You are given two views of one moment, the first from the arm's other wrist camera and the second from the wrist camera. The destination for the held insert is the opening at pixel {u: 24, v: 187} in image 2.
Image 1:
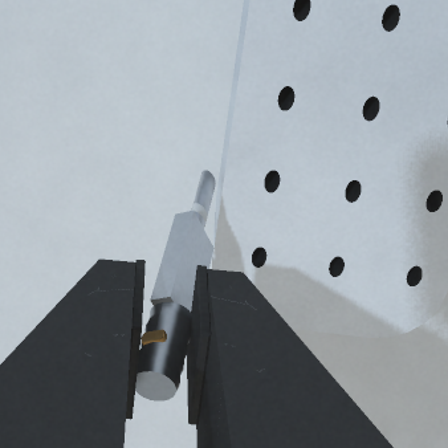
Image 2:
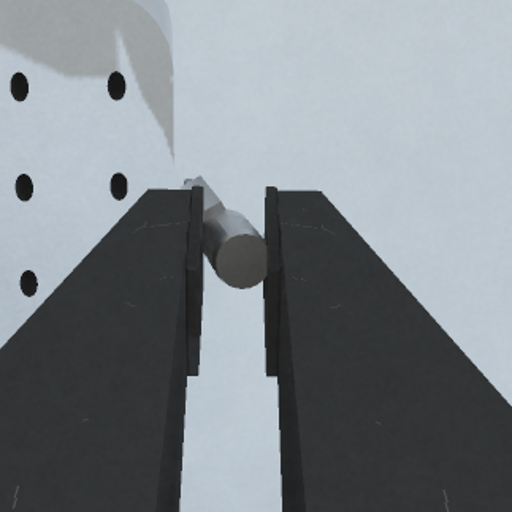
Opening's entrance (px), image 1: [353, 191]
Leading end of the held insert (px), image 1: [208, 178]
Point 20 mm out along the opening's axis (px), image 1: [365, 254]
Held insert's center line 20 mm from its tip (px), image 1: [187, 258]
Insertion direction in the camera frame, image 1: [0.07, -0.48, 0.88]
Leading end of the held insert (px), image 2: [192, 189]
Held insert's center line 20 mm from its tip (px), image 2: [211, 216]
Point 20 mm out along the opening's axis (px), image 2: [6, 243]
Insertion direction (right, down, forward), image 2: [-0.06, -0.29, 0.96]
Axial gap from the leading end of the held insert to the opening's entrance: 1.6 mm
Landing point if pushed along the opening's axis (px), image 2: [192, 185]
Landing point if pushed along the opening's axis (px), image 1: [209, 173]
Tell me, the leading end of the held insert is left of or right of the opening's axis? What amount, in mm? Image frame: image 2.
24.7 mm right
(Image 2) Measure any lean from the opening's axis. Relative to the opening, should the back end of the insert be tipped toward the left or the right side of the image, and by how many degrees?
Toward the left side, 4 degrees
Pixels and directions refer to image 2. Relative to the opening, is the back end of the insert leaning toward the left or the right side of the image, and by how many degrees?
Toward the right side, 4 degrees
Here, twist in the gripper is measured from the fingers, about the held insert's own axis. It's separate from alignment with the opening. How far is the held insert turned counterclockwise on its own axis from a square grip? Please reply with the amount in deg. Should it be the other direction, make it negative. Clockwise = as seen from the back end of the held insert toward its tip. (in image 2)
30
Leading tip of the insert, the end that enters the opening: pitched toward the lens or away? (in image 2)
Away
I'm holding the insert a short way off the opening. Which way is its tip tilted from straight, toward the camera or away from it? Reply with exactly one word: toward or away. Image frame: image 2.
away
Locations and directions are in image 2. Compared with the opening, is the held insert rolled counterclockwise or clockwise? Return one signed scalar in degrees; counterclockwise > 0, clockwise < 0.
29
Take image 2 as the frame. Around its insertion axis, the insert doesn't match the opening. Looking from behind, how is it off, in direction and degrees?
Counter-clockwise by 29°
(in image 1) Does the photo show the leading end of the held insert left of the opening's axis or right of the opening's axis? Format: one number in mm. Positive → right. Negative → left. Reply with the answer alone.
-24.4
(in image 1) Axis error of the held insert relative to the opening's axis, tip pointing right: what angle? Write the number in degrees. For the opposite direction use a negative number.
8
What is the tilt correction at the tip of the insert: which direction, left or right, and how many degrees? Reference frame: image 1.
Left, 8°
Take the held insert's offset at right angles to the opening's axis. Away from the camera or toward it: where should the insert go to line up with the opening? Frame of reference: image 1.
Away from it
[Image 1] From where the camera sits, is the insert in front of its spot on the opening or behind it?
in front
